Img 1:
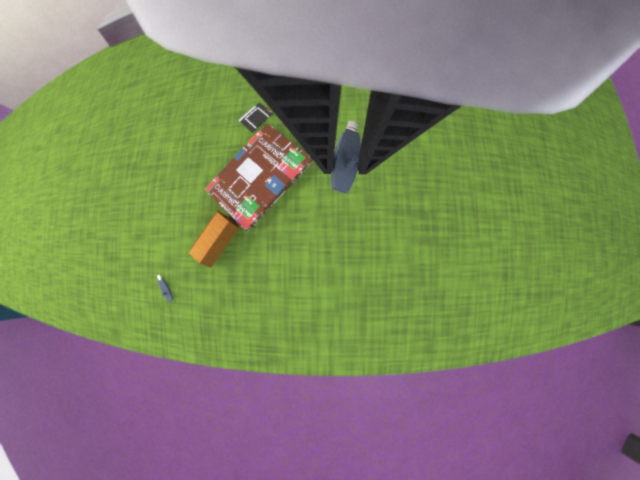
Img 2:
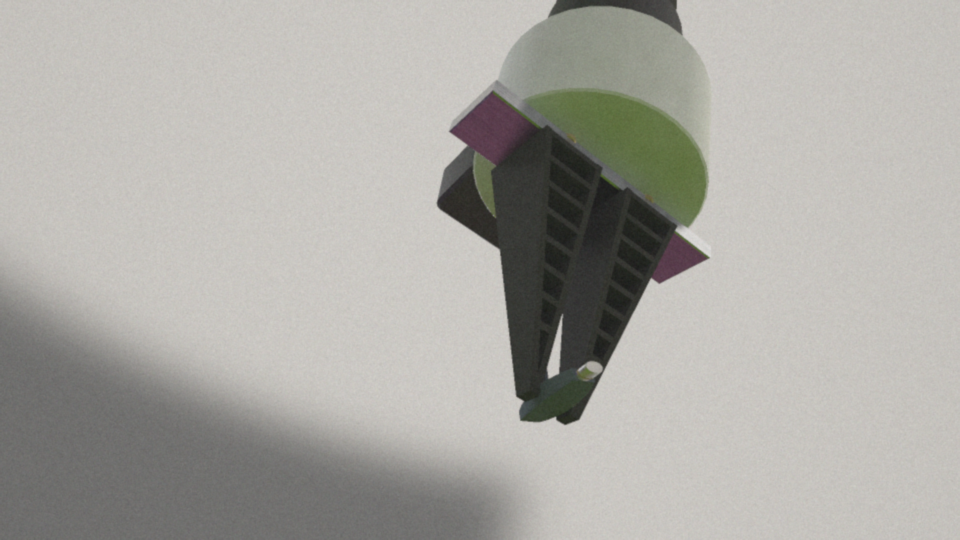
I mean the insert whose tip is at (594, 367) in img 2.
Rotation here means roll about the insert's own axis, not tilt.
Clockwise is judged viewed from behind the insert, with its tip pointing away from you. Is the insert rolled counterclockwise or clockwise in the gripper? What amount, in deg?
clockwise, 18.3 degrees
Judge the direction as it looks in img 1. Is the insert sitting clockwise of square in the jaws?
yes
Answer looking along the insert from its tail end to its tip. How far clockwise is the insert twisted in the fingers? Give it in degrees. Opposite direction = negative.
18.3
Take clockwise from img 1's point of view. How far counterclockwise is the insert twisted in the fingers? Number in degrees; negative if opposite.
-18.3
